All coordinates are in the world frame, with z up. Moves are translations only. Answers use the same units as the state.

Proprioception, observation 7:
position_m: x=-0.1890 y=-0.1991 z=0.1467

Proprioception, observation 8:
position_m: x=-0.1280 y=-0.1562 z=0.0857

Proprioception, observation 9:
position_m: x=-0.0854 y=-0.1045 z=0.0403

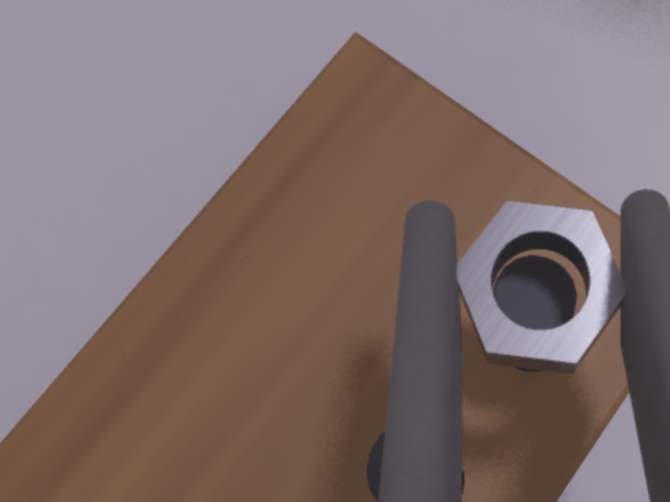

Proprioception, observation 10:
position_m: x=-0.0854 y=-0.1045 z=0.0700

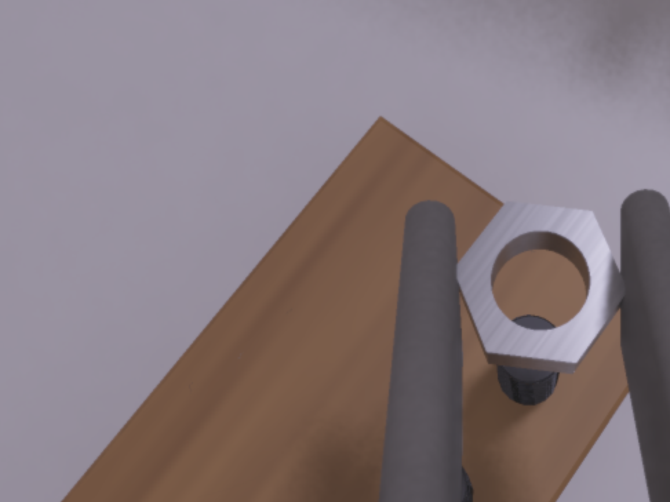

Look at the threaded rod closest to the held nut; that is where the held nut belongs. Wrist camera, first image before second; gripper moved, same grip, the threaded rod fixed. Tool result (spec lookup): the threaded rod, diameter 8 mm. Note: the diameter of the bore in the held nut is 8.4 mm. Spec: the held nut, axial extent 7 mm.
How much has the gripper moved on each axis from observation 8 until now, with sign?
x=0.0426 y=0.0517 z=-0.0157

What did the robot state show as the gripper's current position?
x=-0.0854 y=-0.1045 z=0.0700

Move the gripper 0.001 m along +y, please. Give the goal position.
x=-0.0854 y=-0.1035 z=0.0700
